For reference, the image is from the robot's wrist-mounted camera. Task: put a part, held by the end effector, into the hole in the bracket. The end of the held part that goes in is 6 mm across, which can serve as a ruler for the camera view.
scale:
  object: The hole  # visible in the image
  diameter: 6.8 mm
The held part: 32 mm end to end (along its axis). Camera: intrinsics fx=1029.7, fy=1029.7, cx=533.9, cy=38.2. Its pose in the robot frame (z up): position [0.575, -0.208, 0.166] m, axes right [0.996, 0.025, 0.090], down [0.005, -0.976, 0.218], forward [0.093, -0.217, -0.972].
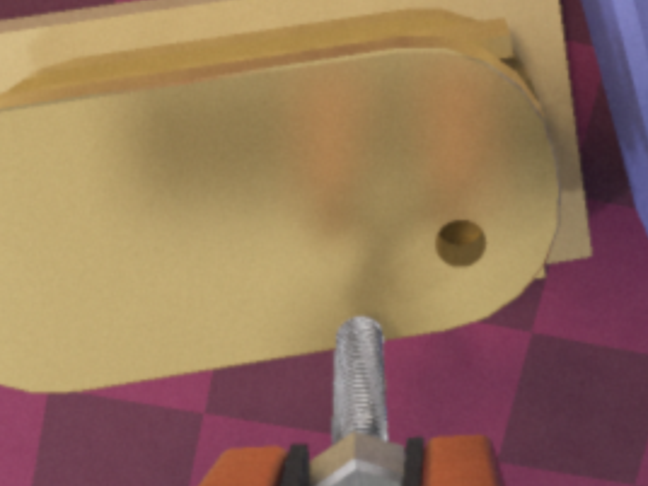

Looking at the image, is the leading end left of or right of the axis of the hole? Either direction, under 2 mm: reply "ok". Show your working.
Leading end at x=359, y=336, hole at x=460, y=243
Gap along the axis ≈ 5.5 mm
Pushed straight in, it lands at x=362, y=315
Its miss has a component of 94.1 px left
Scale that way ≈ 7.62 px/mm
Offset = 94.1 / 7.62 = 12.3 mm
=> Left
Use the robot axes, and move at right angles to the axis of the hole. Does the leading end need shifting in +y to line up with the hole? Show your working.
Move right ≈ 12.4 mm, along [1.00, -0.05, 0.00]
Move away from the camera ≈ -10.7 mm, along [-0.05, -1.00, 0.00]
y: 12.4 × -0.05 + -10.7 × -1.0 = 10.1 mm
=> Yes
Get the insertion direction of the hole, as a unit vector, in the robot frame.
[0.00, 0.00, -1.00]
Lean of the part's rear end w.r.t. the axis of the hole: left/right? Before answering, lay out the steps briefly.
Leading end at x=359, y=336
20 mm back along its center line: x=360, y=432
If it were straight, that would be at x=345, y=427
The difference has a component of 14.7 px right
At about 9.31 px/mm, that's 14.7 / 9.31 = 1.6 mm
Its rear end leans asin(1.6 / 20) = 5° that way, so its leading end points left
=> Right
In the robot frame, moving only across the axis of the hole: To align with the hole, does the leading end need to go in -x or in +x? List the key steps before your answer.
Move right ≈ 12.4 mm, along [1.00, -0.05, 0.00]
Move away from the camera ≈ -10.7 mm, along [-0.05, -1.00, 0.00]
x: 12.4 × 1.0 + -10.7 × -0.05 = 12.9 mm
=> +x
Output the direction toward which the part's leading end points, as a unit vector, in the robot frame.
[-0.08, 0.03, -1.00]
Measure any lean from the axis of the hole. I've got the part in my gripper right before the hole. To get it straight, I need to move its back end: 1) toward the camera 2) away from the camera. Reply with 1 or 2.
1
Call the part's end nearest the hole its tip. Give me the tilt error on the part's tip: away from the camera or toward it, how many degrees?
Toward the camera, 2°
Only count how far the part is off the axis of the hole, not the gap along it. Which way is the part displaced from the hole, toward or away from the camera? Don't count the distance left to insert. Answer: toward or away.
away
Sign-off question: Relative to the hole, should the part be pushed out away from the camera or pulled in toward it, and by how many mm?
In toward the camera, 10.7 mm
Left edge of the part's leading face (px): x=336, y=336
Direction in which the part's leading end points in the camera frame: [-0.17, -0.25, 0.95]
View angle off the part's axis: 30 degrees
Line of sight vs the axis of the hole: 24 degrees
